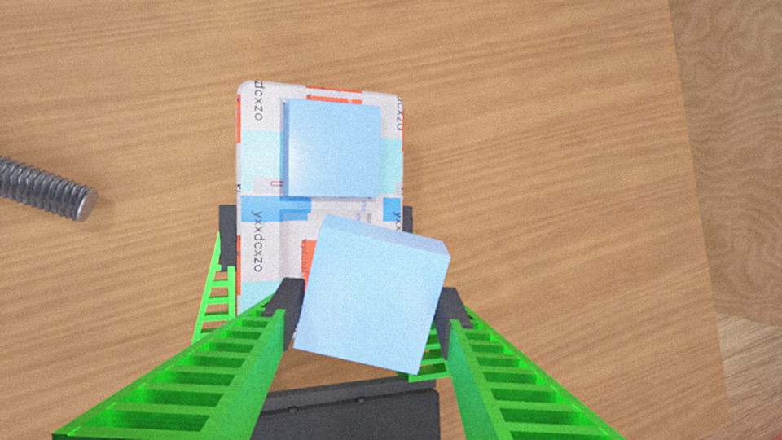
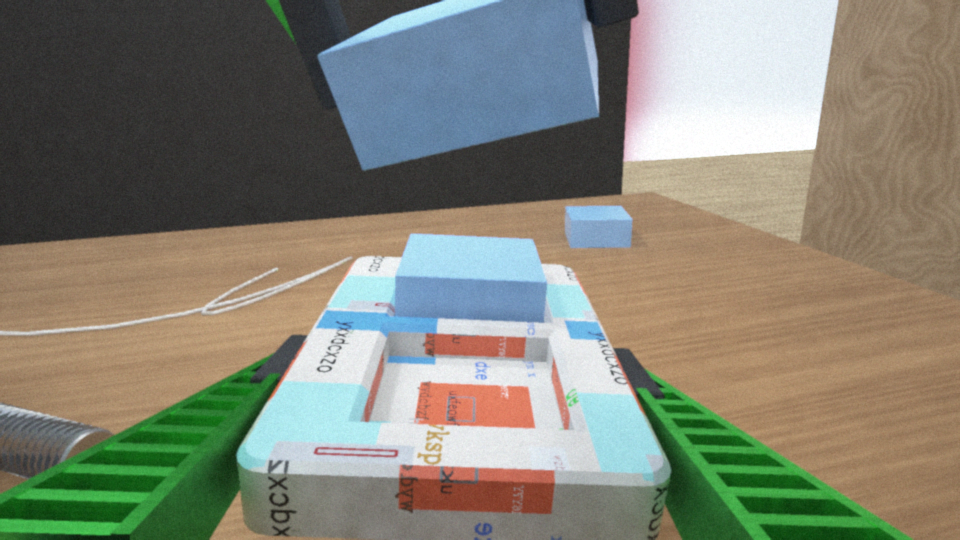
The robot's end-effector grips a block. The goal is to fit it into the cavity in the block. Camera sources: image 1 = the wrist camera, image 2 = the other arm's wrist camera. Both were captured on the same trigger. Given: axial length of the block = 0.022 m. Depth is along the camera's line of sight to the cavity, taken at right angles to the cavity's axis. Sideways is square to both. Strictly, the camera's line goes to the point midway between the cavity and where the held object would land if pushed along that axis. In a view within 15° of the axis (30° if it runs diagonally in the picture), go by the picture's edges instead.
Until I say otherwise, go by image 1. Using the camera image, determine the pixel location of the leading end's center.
x=371, y=282
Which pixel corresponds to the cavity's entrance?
x=329, y=258
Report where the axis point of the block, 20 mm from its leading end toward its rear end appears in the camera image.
x=370, y=301
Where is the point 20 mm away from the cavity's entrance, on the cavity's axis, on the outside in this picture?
x=339, y=264
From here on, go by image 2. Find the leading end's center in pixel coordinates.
x=492, y=110
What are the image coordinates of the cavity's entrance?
x=468, y=367
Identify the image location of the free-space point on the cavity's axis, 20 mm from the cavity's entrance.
x=472, y=291
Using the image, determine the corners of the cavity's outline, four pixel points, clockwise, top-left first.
x=388, y=324, x=549, y=331, x=575, y=424, x=358, y=416
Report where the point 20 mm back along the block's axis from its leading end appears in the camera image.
x=464, y=10
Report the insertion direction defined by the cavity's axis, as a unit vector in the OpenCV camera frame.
[-0.05, 0.94, 0.33]
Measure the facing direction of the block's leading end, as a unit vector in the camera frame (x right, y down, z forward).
[0.28, 0.84, 0.46]
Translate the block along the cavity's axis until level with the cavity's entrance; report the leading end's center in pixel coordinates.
x=477, y=370
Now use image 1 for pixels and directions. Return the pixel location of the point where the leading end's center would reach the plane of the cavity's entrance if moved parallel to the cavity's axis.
x=333, y=260
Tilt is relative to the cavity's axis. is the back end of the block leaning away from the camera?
no
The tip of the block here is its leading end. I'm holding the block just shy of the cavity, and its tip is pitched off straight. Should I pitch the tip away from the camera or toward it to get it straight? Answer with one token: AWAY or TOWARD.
TOWARD
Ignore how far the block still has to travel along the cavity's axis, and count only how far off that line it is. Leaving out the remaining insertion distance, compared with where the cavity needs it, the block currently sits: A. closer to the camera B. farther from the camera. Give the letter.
B
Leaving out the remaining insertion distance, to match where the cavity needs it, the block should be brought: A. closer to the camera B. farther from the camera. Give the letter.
A
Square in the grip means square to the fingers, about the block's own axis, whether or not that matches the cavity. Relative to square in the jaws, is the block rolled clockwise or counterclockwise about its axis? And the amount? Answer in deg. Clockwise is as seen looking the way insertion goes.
clockwise, 10 deg
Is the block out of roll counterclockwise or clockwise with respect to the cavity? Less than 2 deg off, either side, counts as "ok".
clockwise
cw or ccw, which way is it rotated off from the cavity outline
cw
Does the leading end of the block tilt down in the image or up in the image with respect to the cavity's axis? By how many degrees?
up, 17 deg
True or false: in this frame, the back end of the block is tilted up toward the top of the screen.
False
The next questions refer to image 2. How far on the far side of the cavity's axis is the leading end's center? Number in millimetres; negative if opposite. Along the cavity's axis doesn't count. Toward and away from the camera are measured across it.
-1.0
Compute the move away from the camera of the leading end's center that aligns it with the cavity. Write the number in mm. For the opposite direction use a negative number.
1.0
